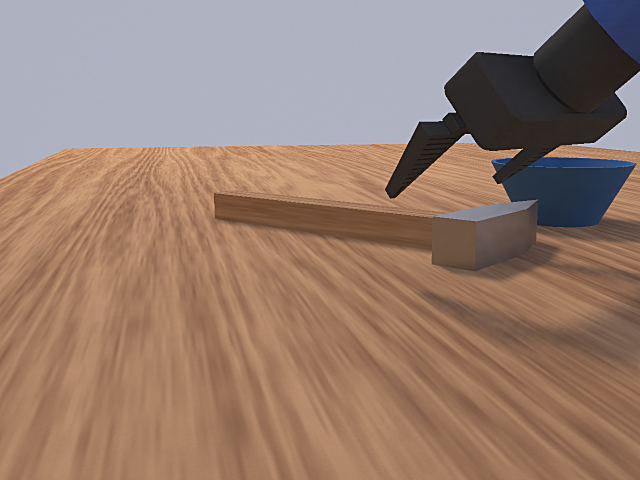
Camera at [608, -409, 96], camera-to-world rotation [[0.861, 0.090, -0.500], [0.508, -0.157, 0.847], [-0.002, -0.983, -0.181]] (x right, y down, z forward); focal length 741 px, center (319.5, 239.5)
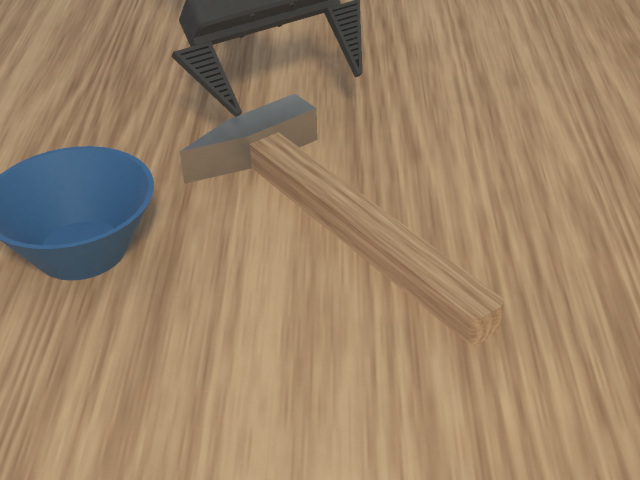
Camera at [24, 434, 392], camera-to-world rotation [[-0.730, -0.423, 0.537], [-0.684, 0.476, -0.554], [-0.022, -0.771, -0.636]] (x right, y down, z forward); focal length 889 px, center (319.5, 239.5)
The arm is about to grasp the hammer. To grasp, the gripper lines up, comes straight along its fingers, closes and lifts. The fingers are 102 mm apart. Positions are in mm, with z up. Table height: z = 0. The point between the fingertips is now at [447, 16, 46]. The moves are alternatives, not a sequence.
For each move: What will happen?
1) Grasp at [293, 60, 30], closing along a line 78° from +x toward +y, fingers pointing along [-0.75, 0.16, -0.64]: The fingers miss it, and close on air.
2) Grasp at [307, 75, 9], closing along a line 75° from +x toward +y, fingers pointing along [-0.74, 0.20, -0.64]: It swings in the fingers, since they grip too far from its center of mass.
